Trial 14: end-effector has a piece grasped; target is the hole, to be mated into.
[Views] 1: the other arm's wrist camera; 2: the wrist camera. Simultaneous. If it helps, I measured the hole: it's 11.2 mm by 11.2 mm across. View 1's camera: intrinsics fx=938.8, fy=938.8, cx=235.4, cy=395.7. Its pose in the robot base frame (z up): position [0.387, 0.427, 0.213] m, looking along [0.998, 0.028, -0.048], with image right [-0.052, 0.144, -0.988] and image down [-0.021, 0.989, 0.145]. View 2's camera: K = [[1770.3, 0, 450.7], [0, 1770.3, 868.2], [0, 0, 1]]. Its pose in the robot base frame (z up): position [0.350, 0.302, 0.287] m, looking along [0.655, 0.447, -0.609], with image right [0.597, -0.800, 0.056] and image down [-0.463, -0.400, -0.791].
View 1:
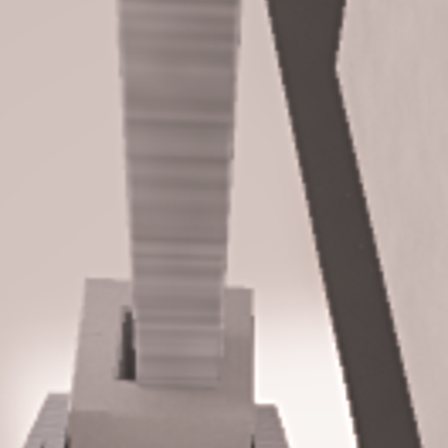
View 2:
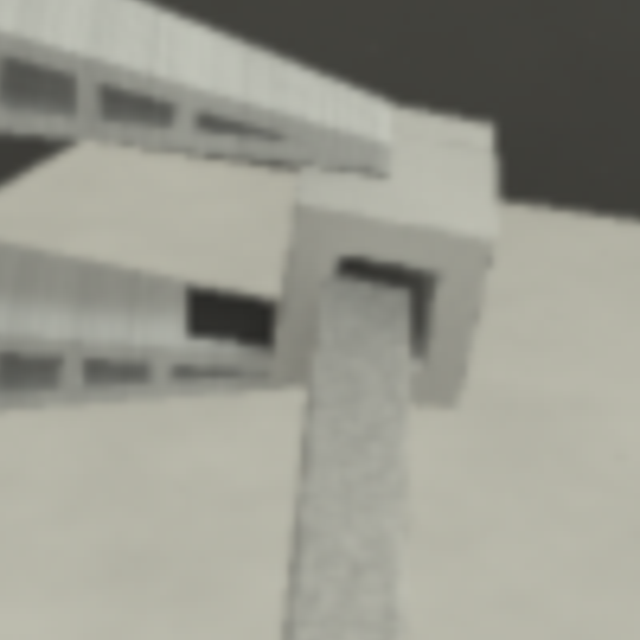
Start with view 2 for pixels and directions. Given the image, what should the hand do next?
Tilt the piece's rear end 3 degrees to the far side, pivoting on its tip. Shift the piece 2.3 mm right and 1.4 mm to the near side. Then slide it straight in.
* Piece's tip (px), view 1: (179, 356)
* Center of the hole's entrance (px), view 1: (166, 345)
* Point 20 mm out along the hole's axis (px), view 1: (172, 225)
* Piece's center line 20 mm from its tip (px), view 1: (179, 237)
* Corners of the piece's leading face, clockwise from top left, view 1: (140, 324), (220, 327), (219, 389), (136, 387)
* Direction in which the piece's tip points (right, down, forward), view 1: [-0.05, 0.60, 0.80]
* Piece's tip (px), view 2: (360, 323)
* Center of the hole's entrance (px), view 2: (380, 311)
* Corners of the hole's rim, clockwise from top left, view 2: (339, 256), (439, 275), (420, 364), (323, 347)
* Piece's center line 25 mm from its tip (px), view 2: (353, 436)
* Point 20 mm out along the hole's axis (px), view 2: (376, 407)
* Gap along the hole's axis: 0.4 mm
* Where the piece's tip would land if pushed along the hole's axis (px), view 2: (360, 322)
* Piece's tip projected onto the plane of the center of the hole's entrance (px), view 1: (179, 358)
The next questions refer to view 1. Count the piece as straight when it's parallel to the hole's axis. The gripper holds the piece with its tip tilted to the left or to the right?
The tip is tilted to the right.
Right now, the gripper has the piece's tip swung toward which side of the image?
Right
